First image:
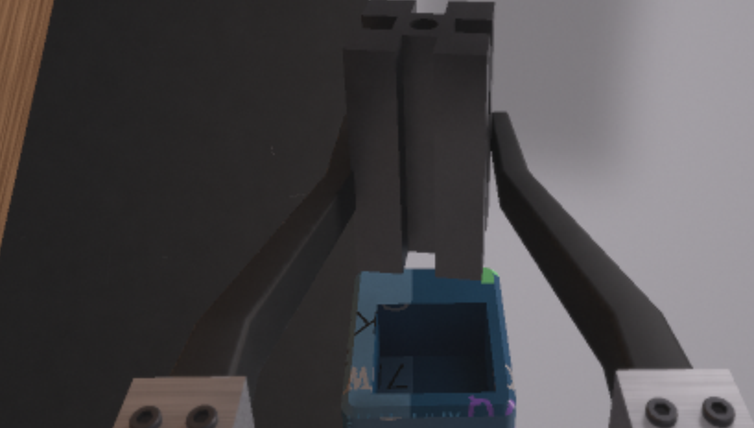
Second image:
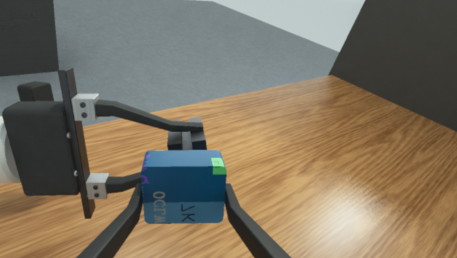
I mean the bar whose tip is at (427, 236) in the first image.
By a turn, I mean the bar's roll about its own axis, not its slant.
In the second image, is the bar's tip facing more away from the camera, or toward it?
Toward
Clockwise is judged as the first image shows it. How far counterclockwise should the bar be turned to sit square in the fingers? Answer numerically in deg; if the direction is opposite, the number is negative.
8
